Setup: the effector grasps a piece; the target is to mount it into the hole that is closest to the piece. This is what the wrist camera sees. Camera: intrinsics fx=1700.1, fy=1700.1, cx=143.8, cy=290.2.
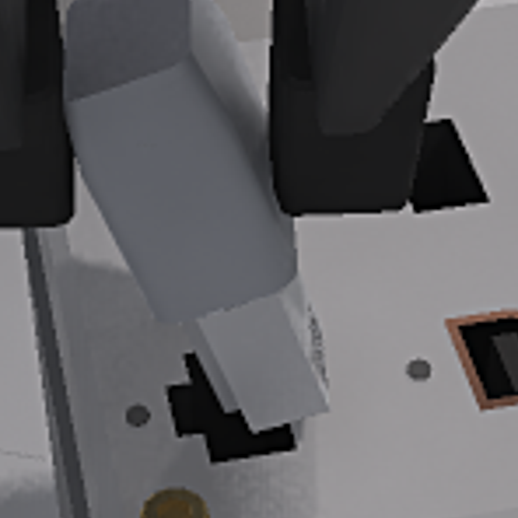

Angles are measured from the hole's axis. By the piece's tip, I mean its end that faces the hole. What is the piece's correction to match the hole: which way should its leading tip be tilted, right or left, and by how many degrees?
Left, 20.1 degrees
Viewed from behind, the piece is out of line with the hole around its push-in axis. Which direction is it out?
Clockwise
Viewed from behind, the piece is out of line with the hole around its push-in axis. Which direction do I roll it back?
Counterclockwise
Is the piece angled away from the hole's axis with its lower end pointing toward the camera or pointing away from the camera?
Toward
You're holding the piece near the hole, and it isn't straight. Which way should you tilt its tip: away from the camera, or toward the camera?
away
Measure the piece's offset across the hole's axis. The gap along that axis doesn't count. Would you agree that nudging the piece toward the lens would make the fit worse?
No
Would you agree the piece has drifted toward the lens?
No
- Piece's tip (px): (288, 376)
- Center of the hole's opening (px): (238, 400)
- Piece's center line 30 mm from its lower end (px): (153, 87)
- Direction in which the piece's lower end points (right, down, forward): [0.38, 0.73, 0.56]
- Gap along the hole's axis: 2.2 mm
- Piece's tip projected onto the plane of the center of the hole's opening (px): (288, 394)
